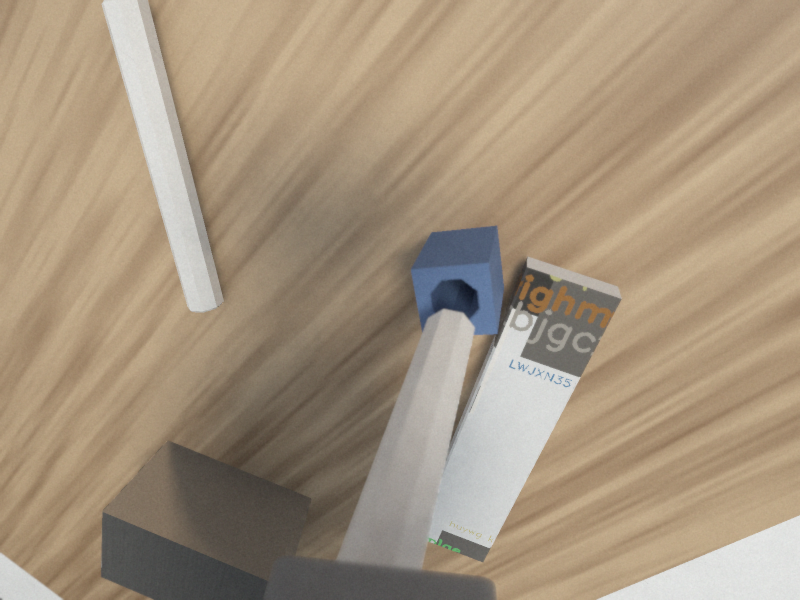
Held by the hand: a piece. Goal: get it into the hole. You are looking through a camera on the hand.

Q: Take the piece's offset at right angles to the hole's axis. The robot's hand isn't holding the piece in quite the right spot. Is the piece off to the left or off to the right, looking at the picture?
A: It's off to the right.
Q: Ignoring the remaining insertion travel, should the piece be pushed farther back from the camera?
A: No.
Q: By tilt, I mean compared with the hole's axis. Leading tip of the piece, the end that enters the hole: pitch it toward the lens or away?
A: Away
